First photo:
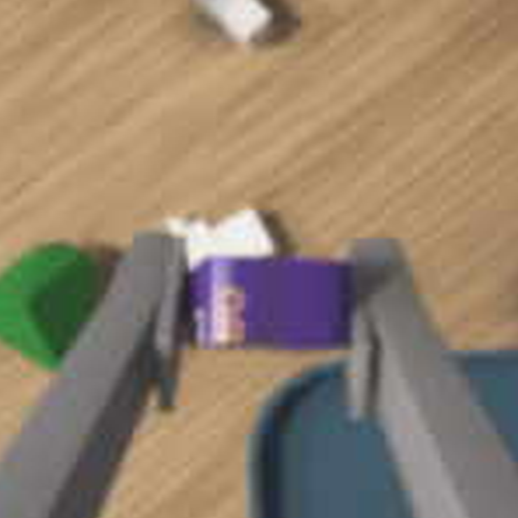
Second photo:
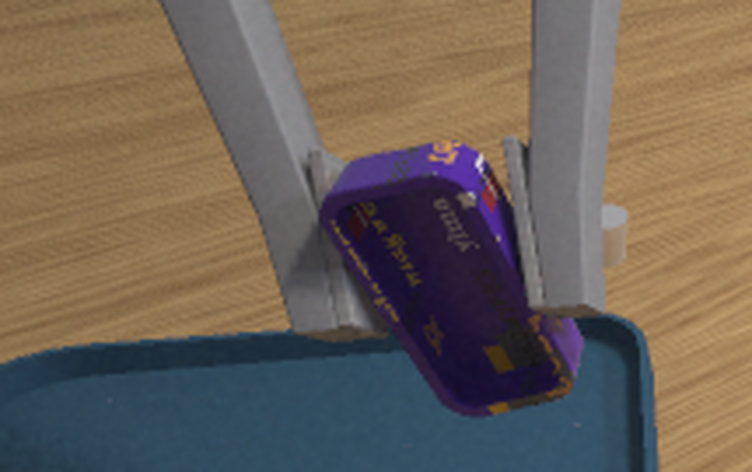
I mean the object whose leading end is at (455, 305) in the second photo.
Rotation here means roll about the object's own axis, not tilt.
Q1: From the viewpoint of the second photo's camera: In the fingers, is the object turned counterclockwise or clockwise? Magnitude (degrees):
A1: 8 degrees counterclockwise
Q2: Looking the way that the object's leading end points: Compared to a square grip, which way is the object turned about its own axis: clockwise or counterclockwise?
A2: clockwise
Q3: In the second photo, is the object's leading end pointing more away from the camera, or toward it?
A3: toward
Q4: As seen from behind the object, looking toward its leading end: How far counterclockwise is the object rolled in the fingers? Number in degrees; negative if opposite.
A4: -8
